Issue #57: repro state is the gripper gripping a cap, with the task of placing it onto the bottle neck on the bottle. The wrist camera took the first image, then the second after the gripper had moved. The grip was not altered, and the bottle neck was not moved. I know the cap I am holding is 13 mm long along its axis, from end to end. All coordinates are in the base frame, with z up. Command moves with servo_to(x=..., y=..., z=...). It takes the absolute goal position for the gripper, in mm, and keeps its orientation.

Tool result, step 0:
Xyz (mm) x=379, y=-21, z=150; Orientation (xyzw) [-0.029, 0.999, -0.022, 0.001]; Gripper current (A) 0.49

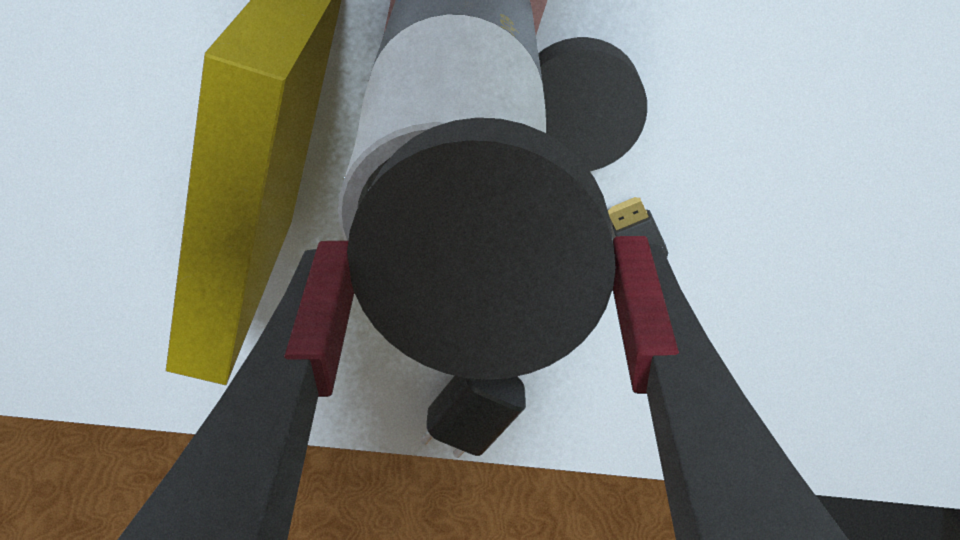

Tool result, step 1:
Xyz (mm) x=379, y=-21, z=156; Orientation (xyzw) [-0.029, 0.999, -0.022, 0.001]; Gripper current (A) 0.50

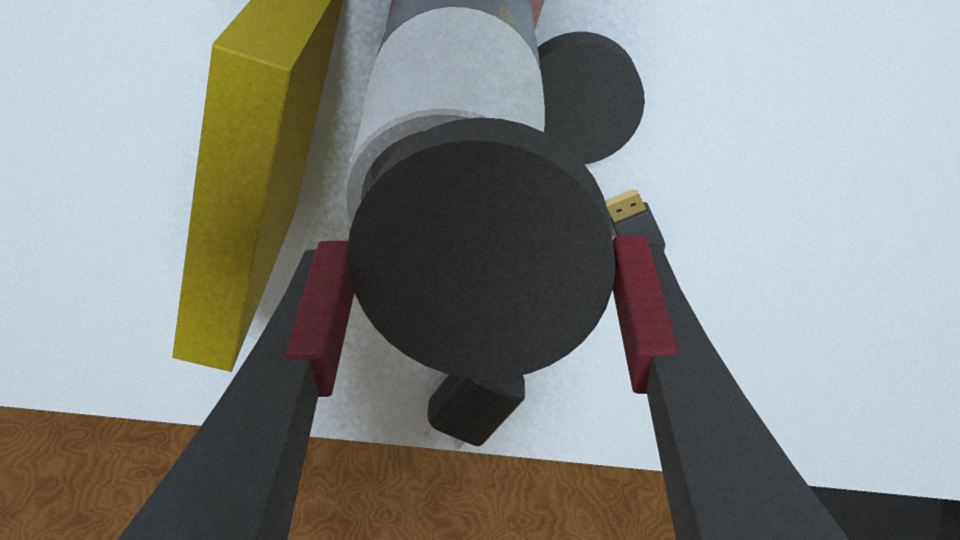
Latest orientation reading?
[-0.029, 0.999, -0.022, 0.001]
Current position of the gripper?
x=379, y=-21, z=156
